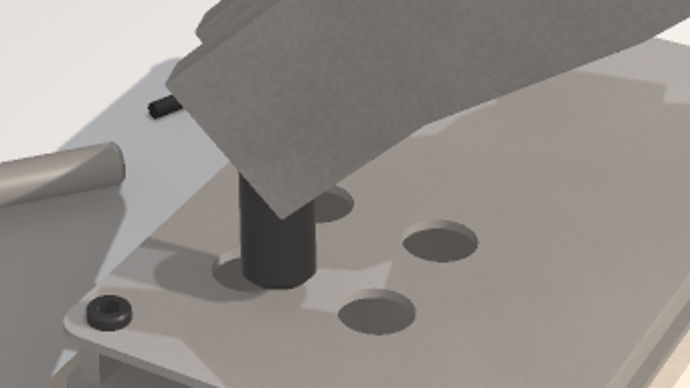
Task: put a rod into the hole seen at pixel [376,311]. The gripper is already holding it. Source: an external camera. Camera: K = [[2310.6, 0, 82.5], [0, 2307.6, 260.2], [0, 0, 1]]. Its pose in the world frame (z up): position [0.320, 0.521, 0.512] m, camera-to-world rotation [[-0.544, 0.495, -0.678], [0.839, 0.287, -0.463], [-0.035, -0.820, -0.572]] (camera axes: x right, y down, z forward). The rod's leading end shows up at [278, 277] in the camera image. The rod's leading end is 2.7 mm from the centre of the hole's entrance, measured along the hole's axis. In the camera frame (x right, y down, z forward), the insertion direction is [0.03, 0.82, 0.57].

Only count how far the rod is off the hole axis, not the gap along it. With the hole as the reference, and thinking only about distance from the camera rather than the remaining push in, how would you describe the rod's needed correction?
Closer to the camera
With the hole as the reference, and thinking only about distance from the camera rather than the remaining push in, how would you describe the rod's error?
Further from the camera than the target
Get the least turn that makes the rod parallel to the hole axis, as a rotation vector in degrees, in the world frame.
[-6, 7, 0]
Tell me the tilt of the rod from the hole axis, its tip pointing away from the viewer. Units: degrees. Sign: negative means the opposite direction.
-9
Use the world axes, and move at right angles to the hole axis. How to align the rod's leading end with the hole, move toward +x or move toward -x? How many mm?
-x, 3.0 mm
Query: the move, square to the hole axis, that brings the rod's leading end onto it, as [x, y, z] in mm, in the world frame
[-3.0, 13.0, 0.0]
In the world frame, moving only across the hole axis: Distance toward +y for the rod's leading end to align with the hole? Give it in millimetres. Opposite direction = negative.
13.0
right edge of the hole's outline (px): [416, 312]
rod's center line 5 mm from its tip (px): [278, 243]
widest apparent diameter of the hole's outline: 80 px
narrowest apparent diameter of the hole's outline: 46 px
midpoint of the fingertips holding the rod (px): [243, 112]
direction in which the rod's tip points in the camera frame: [0.06, 0.90, 0.44]
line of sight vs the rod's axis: 63 degrees
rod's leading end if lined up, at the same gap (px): [377, 294]
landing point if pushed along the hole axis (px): [278, 294]
